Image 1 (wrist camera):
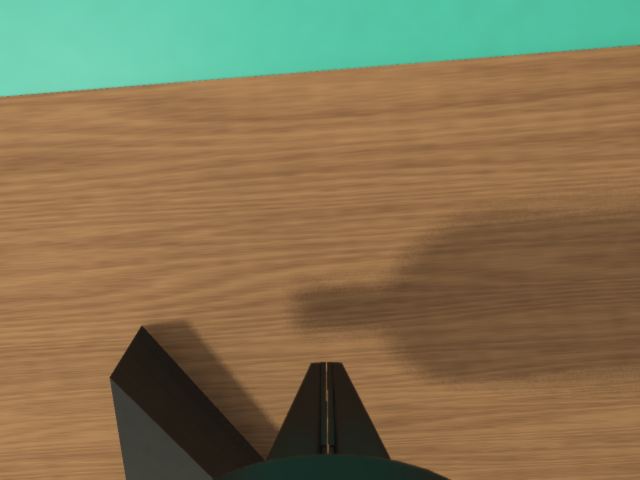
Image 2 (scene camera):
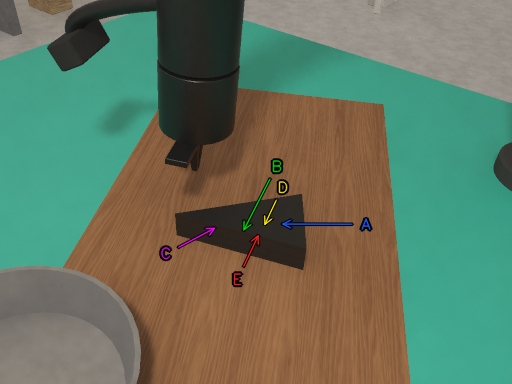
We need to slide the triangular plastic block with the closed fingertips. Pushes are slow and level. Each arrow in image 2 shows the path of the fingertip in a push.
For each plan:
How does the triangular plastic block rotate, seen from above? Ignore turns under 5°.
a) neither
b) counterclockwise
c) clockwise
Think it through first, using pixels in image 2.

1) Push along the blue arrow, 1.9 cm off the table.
Center of mass: (260, 228)
Path: (352, 224) to (282, 224)
Looking along the push, its line passes 0.1 cm left of the center of mass.
That leaves almost no lever to turn it.
Answer: a
